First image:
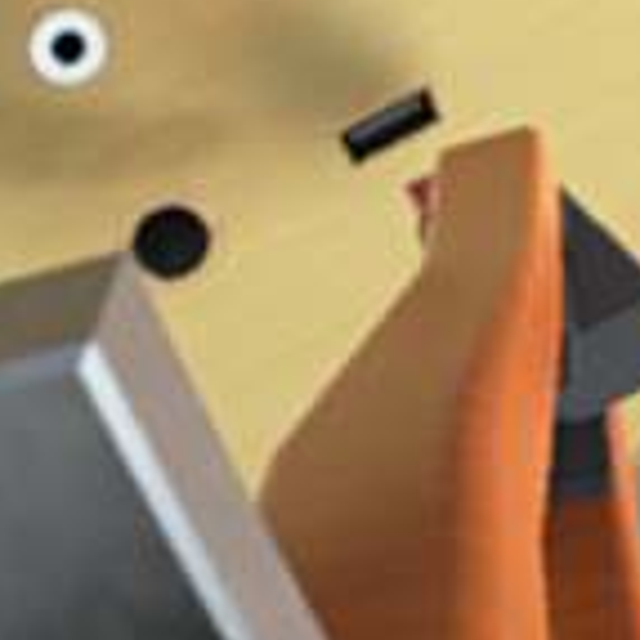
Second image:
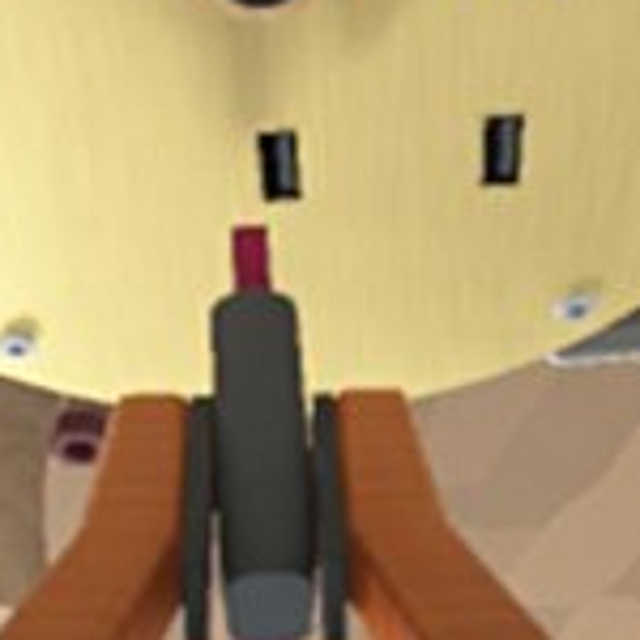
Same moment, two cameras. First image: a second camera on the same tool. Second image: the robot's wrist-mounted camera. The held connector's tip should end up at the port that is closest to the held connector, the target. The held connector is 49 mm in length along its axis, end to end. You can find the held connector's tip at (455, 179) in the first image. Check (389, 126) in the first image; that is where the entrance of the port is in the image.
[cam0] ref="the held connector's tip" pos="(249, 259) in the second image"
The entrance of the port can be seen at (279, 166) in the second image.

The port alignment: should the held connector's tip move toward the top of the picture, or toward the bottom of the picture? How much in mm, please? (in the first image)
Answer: Up, 3 mm
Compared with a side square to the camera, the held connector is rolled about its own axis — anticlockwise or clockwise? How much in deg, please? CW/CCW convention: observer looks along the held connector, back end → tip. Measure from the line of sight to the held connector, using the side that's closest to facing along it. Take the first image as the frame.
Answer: Clockwise, 19°
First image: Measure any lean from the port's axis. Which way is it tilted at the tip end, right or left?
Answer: right
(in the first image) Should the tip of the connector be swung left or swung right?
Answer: It should be swung left.
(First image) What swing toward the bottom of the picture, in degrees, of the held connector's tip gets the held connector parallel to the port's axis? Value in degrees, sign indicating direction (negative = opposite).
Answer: 0
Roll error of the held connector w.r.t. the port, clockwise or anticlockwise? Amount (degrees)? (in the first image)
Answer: Clockwise, 3°
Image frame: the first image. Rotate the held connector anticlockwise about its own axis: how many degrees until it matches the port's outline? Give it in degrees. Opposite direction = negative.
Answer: 3
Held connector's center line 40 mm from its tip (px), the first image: (579, 321)
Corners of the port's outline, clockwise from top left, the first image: (336, 133), (426, 85), (442, 120), (352, 167)
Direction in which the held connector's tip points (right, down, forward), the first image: [-0.30, -0.28, 0.91]
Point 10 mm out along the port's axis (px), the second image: (282, 225)
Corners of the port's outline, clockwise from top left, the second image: (254, 131), (297, 128), (302, 200), (262, 203)
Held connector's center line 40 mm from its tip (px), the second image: (266, 538)
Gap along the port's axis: 13 mm
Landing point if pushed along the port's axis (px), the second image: (247, 183)
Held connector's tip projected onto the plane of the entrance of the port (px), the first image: (420, 145)
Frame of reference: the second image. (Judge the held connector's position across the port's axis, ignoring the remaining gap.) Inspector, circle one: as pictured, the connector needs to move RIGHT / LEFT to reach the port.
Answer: Right
